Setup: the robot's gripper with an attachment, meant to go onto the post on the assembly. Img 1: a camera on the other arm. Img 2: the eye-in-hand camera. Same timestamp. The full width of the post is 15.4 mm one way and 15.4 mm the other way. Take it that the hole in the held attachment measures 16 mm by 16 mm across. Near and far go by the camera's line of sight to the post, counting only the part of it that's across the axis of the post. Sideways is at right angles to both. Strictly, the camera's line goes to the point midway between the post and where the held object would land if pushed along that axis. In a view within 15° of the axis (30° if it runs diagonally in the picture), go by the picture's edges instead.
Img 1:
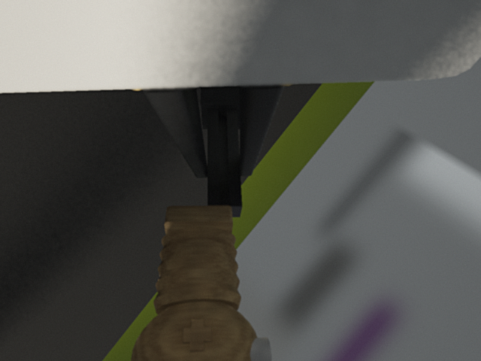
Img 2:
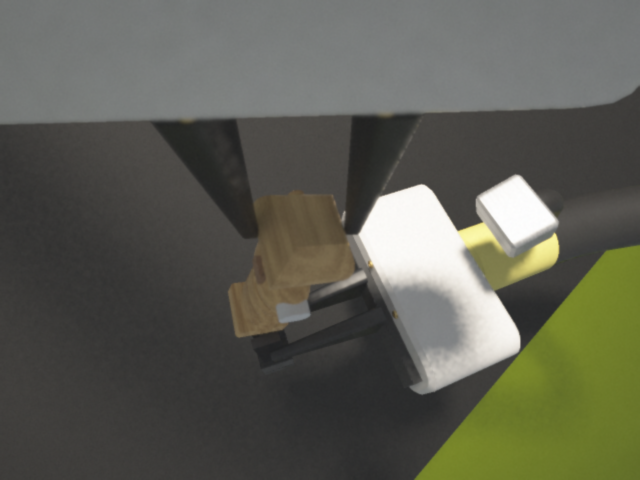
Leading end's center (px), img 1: [199, 225]
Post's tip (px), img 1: [224, 212]
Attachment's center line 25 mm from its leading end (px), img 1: [198, 277]
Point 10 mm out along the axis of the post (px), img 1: [225, 233]
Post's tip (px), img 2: [263, 331]
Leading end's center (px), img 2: [256, 309]
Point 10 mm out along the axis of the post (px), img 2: [261, 327]
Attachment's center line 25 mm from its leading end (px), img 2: [267, 292]
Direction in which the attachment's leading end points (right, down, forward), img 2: [-0.36, 0.49, 0.80]
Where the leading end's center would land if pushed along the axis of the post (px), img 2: [257, 312]
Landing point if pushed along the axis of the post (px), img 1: [199, 213]

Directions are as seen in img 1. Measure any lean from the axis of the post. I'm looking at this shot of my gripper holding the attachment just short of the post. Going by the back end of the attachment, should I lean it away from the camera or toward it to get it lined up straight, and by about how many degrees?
Away from the camera, 20.6°

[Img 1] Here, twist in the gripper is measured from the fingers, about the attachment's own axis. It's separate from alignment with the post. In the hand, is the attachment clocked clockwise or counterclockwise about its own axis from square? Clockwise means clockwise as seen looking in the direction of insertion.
Counterclockwise

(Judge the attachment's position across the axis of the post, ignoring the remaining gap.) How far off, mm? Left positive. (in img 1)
11 mm

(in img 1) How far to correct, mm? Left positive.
-11 mm

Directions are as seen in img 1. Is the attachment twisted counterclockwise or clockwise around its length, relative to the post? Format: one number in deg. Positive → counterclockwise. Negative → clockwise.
-3.1

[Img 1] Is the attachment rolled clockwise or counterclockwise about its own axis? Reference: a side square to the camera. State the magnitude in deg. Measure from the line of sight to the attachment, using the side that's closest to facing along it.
0.7° counterclockwise

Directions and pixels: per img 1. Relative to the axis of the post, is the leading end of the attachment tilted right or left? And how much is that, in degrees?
0.8° left

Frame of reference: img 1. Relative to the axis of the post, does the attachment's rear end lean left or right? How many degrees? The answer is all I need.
0.8° right
